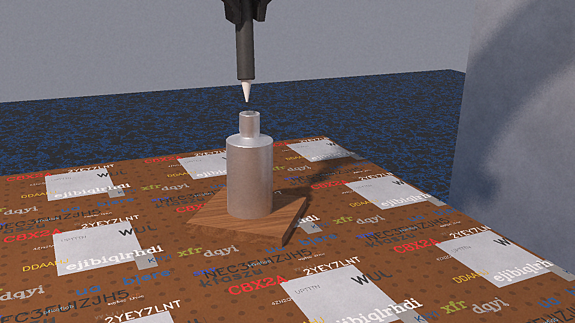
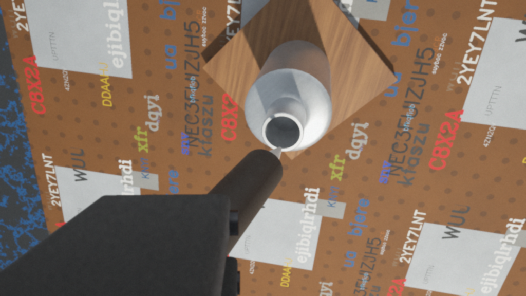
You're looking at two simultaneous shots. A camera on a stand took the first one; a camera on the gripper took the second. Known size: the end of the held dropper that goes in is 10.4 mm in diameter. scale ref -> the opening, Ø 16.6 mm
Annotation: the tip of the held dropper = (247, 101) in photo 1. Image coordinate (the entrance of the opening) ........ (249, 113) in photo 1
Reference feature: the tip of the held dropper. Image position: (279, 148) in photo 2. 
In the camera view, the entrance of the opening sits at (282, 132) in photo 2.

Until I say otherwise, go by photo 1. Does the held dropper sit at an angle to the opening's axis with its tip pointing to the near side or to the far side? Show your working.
If it were straight, the held dropper would be seen about 76° from end-on
It's seen about 89° from end-on
Its back end leans 89 - 76 = 13° to the far side, so its tip points to the near side
Answer: Near side

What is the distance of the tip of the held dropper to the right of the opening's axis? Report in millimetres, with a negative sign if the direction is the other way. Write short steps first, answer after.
Tip at (247, 101), opening at (249, 113)
Gap along the axis ≈ 11.5 mm
Pushed straight in, it lands at (247, 113)
Its miss has a component of 2.6 px left
Scale that way ≈ 1.04 px/mm
Offset = 2.6 / 1.04 = 2.5 mm
Answer: -2.5
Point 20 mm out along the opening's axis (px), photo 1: (249, 92)
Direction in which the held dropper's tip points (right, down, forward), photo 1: [0.03, 0.99, 0.14]
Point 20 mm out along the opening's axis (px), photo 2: (277, 151)
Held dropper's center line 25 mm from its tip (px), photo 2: (259, 172)
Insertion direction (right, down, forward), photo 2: [0.14, -0.44, 0.89]
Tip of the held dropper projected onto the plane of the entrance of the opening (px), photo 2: (282, 138)
